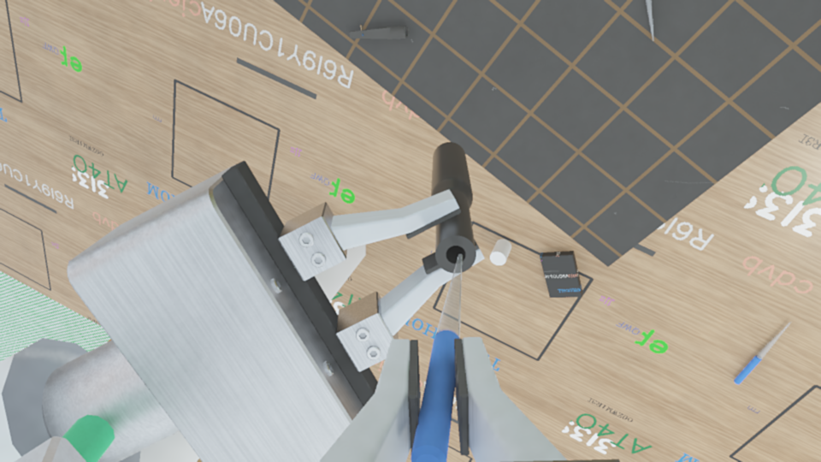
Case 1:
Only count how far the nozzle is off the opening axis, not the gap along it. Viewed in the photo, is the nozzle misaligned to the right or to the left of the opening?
Right
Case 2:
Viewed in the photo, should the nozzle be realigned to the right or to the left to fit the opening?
Left
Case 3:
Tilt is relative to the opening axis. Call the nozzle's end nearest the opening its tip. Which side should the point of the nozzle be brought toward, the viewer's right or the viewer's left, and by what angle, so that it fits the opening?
The viewer's left, 5.3°
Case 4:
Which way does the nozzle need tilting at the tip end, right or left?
Left
